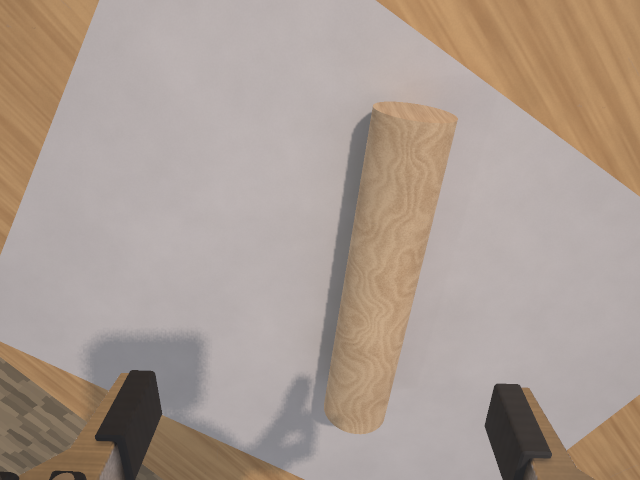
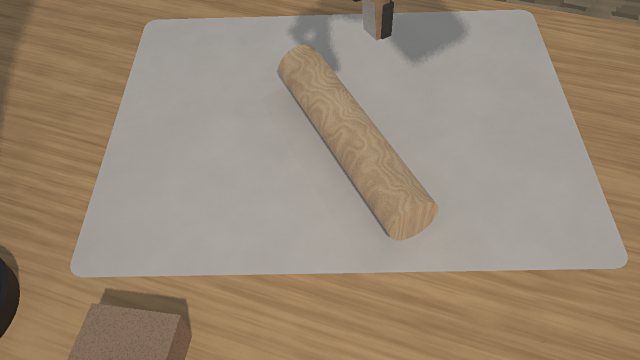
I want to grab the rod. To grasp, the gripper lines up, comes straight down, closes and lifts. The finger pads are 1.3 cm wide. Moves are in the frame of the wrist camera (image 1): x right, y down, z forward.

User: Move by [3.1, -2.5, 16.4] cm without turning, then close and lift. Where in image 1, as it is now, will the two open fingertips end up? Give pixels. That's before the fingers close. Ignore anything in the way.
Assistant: [299, 266] and [445, 271]

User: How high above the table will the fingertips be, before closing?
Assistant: 0.4 cm

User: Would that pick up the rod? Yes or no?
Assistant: Yes
